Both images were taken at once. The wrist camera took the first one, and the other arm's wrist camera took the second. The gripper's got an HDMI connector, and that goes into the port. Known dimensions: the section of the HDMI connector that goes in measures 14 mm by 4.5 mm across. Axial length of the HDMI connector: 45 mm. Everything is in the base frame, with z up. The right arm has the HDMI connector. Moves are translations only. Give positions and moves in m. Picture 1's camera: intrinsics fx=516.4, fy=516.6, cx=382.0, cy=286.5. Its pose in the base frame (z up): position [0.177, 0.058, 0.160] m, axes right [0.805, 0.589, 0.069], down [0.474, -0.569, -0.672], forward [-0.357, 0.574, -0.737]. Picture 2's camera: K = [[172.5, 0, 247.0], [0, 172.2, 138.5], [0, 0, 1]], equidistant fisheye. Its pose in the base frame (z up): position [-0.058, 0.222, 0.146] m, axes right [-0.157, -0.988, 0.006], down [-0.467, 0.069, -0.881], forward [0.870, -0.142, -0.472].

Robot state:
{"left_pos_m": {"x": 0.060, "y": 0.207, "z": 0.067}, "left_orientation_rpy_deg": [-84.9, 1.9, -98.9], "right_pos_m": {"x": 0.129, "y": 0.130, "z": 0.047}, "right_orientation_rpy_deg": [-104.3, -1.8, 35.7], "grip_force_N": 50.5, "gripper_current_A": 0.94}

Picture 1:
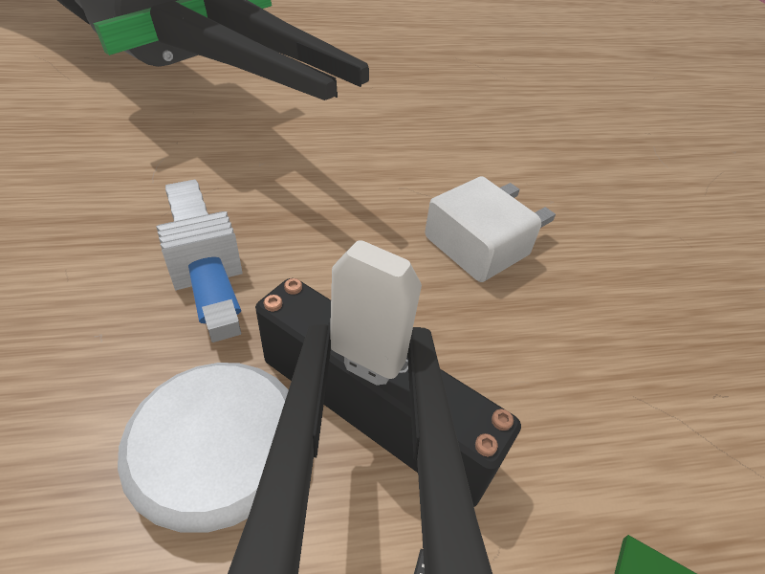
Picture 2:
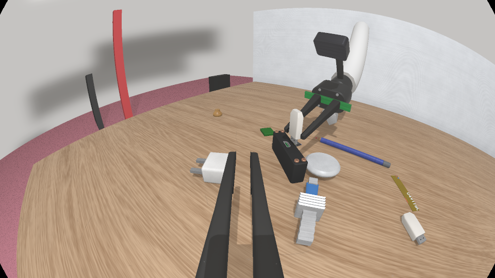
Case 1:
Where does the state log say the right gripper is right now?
{"x": 0.129, "y": 0.130, "z": 0.047}
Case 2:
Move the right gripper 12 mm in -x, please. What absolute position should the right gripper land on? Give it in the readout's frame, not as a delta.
{"x": 0.117, "y": 0.130, "z": 0.047}
